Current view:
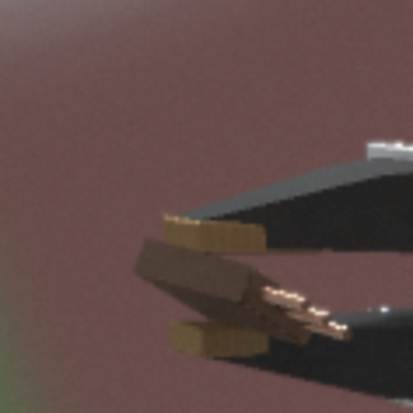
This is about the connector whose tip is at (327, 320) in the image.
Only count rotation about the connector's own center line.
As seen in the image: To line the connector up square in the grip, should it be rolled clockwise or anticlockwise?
Anticlockwise
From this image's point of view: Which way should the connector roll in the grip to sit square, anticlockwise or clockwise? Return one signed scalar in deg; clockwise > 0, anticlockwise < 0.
-29
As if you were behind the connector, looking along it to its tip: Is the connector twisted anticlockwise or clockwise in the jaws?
Anticlockwise
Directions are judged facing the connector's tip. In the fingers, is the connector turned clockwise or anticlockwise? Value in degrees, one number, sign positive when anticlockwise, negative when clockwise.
-29
